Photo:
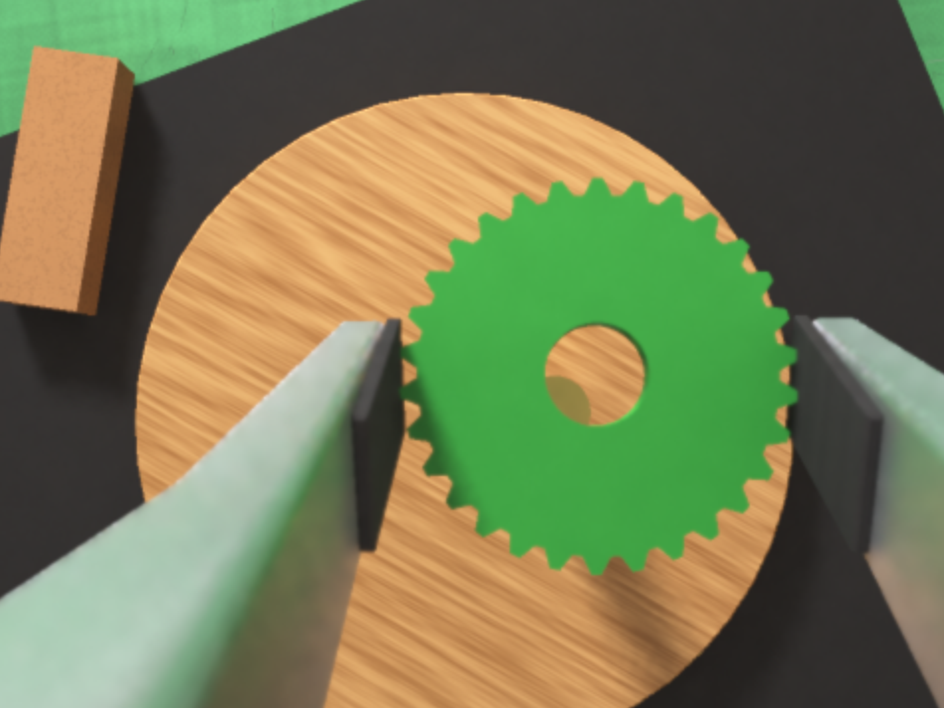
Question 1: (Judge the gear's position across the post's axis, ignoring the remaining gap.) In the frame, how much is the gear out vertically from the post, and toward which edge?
5.2 mm, toward the top edge
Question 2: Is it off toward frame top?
Yes
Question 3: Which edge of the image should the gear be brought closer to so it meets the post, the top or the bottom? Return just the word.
bottom
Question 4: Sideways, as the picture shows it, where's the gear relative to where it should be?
Too far right
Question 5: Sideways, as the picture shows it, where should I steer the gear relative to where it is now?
Further left
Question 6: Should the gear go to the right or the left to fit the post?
It should go to the left.
